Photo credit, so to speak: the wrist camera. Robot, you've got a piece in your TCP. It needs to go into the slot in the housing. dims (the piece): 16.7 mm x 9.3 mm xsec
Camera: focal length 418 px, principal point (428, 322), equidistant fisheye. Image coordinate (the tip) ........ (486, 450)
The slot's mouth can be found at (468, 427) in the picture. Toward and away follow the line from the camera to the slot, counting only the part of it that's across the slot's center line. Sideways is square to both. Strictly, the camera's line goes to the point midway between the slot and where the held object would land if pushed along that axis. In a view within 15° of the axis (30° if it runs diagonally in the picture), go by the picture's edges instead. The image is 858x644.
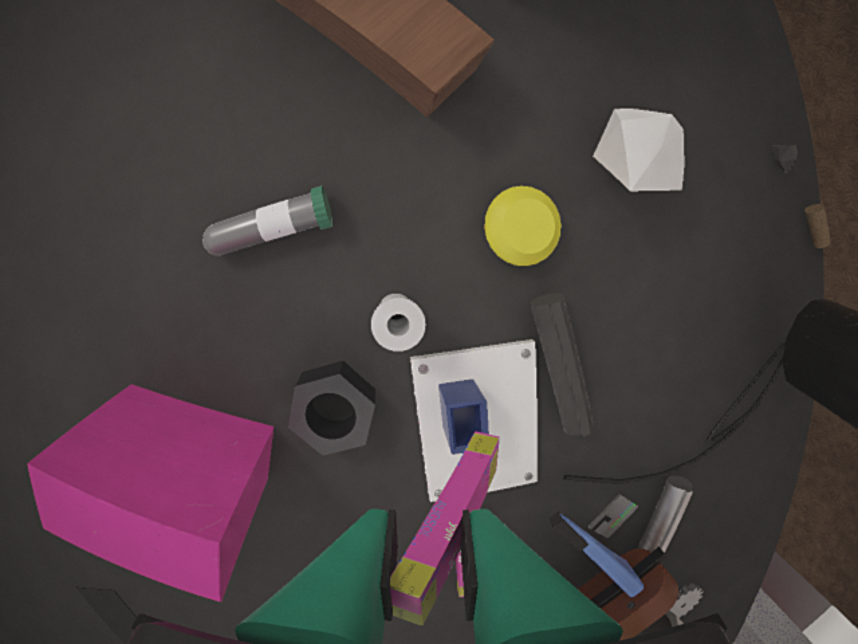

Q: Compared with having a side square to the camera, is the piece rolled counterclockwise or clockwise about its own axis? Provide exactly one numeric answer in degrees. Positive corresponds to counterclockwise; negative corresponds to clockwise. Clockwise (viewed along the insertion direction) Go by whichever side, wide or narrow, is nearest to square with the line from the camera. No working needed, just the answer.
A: 16.4
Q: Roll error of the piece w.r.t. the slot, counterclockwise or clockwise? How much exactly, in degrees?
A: Clockwise, 6.4 degrees
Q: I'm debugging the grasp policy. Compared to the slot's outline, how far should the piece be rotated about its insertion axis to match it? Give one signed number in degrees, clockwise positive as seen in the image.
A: -6.4°
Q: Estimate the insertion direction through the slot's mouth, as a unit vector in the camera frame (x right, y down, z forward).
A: [-0.11, -0.22, 0.97]
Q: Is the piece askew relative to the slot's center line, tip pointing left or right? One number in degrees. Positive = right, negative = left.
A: 30.7
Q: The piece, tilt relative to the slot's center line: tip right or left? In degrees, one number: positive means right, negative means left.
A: 30.7
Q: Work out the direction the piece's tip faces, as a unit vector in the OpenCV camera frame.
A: [0.39, -0.35, 0.85]
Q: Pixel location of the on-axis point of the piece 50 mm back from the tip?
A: (435, 551)
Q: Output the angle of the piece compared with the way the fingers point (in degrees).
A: 23.8 degrees
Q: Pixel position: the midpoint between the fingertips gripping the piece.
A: (429, 528)
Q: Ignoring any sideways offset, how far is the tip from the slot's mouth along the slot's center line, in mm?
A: 36.7 mm
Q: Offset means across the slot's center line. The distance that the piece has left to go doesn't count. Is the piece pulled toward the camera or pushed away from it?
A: pulled
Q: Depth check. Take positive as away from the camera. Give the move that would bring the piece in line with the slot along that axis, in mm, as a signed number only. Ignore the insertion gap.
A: +8.5
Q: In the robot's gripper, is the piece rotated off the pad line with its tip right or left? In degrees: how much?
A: Right, 23.1 degrees
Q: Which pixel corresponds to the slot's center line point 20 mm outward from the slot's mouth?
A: (478, 449)
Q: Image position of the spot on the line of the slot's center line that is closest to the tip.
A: (487, 470)
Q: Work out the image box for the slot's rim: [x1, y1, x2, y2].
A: [453, 406, 483, 448]
